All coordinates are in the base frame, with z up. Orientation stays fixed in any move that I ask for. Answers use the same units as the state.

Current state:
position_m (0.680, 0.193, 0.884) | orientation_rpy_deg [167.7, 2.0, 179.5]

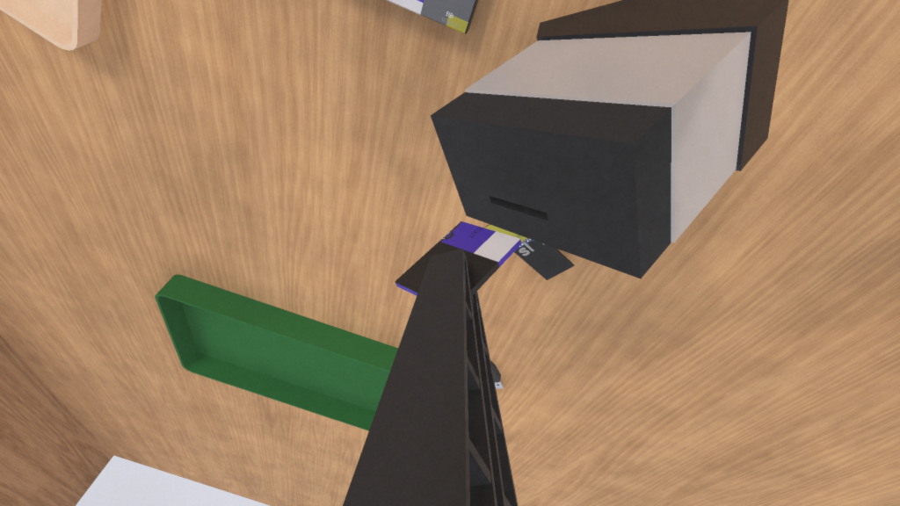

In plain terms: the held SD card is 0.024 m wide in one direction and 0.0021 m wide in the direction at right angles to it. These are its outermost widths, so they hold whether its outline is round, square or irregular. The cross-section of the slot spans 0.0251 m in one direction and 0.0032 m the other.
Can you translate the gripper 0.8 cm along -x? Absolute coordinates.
(0.672, 0.193, 0.884)
